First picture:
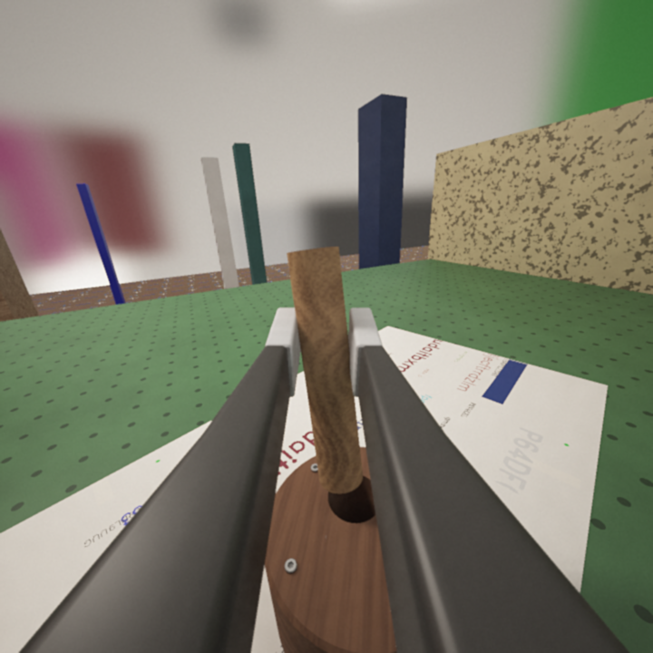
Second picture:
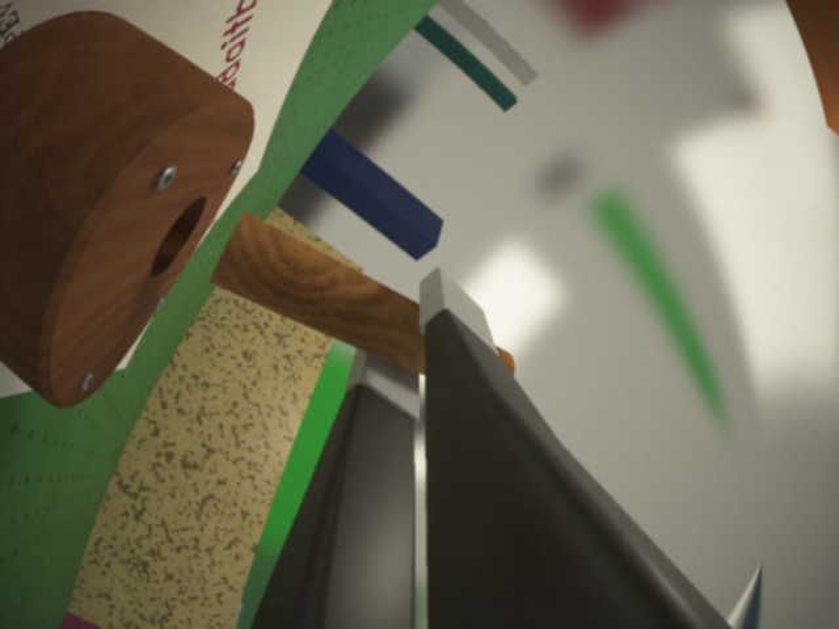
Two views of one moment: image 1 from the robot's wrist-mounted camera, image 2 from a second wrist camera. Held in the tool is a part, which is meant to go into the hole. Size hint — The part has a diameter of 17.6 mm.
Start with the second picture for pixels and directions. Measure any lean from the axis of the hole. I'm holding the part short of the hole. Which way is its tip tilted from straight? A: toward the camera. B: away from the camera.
A
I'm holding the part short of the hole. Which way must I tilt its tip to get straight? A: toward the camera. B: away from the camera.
B
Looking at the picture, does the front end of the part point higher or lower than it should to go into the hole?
lower
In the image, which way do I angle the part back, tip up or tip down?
Tip up
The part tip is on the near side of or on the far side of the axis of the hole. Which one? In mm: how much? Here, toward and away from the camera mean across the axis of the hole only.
Near side, 2.3 mm
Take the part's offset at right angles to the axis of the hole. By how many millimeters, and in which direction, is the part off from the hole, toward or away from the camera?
2.3 mm toward the camera
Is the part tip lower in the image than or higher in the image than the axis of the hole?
Higher
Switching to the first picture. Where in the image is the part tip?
(340, 476)
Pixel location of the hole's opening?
(354, 496)
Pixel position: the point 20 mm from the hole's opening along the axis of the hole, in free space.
(353, 459)
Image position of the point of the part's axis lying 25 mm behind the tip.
(333, 419)
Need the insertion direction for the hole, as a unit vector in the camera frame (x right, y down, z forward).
[0.05, 0.93, 0.36]
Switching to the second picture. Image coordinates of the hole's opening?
(178, 237)
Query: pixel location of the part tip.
(225, 246)
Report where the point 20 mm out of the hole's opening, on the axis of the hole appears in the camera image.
(246, 284)
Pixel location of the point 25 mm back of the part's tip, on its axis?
(319, 292)
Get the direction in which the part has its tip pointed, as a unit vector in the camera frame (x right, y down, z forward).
[-0.76, -0.39, -0.51]
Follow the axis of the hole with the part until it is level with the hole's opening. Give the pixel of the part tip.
(188, 218)
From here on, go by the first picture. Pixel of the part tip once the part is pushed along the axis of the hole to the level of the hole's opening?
(341, 495)
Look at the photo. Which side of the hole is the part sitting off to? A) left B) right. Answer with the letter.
A
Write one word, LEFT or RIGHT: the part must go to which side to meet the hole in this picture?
RIGHT
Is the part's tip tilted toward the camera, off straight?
Yes.
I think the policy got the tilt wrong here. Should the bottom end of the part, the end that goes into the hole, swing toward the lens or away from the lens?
away
